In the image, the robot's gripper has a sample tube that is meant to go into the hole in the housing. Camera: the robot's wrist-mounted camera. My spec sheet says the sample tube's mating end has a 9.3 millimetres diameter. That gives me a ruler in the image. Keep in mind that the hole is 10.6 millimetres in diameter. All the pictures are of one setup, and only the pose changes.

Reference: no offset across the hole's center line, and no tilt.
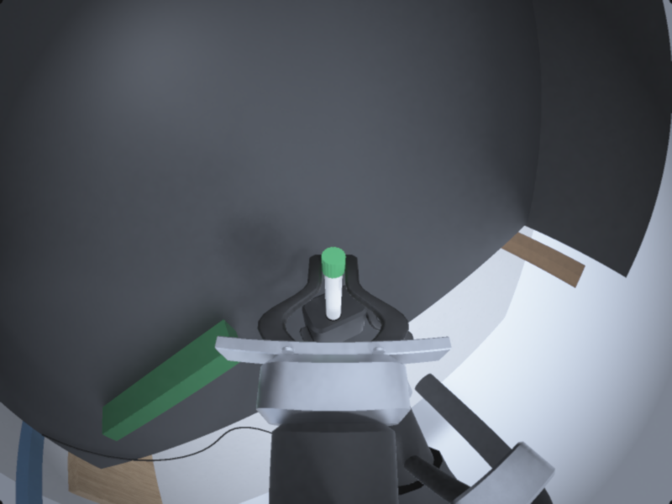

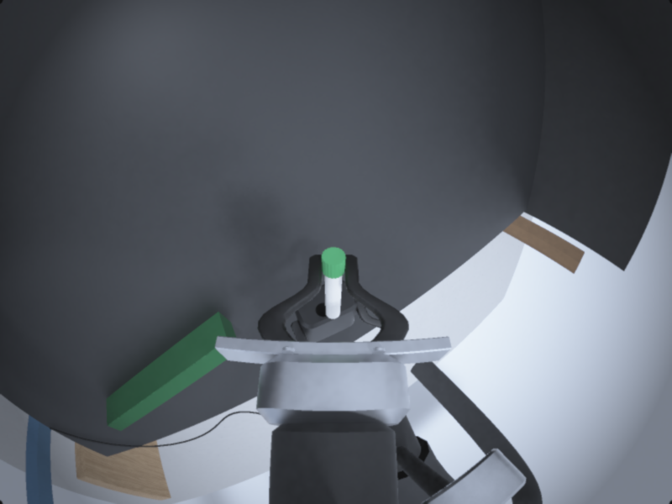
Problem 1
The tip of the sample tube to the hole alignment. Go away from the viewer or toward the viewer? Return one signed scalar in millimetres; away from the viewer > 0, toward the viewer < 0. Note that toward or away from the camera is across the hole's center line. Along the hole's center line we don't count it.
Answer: 3.6

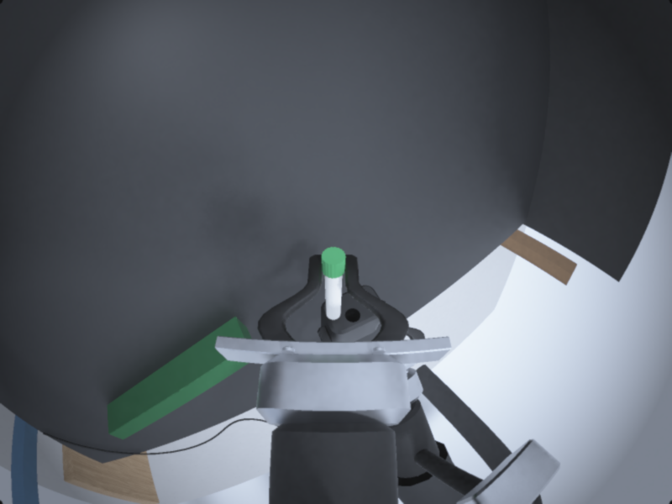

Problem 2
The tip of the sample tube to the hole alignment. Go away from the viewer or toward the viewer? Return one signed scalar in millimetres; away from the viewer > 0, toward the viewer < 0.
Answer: 2.7

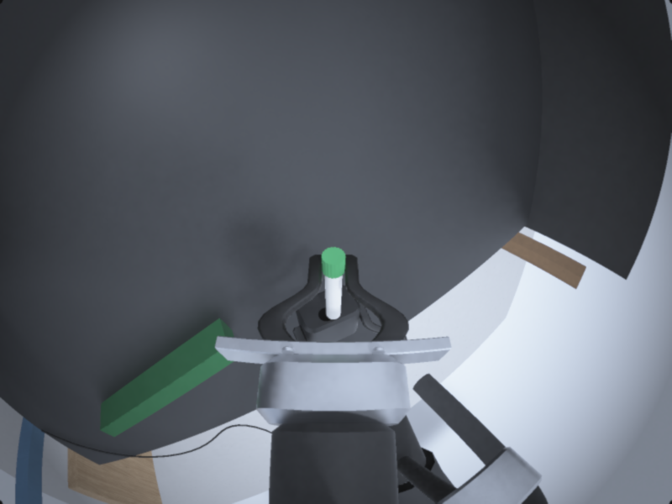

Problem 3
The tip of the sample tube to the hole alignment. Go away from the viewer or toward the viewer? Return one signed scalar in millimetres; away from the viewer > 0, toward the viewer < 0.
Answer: 0.5

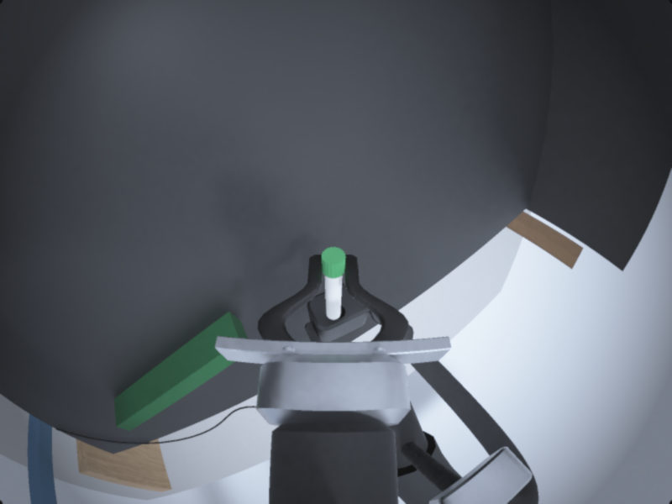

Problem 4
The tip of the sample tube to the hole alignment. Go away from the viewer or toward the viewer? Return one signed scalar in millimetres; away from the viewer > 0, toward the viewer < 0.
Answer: 3.7

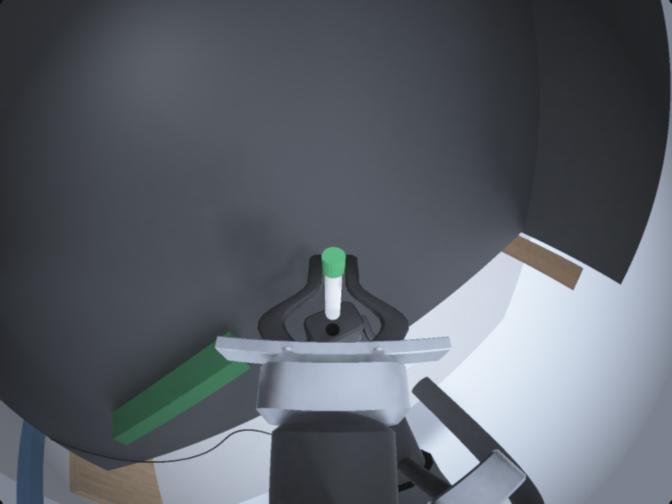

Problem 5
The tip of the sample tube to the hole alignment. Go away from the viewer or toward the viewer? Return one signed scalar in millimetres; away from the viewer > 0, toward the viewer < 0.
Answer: -2.1

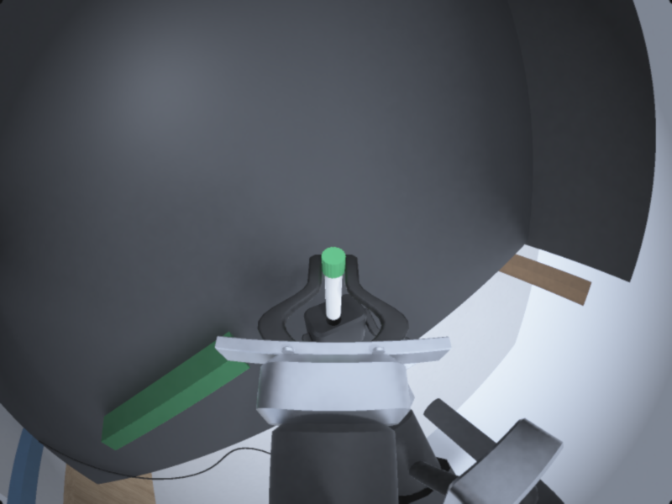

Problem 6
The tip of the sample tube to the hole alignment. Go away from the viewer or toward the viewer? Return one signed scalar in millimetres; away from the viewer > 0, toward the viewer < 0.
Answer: 2.1

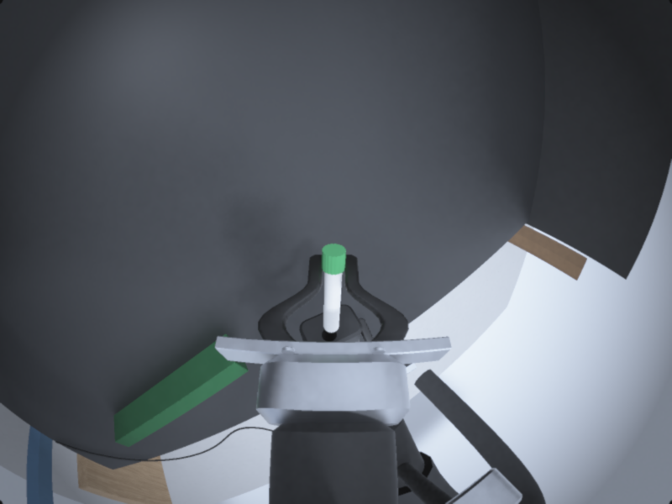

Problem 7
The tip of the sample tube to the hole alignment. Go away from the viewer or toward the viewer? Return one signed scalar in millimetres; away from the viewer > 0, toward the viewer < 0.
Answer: 2.1
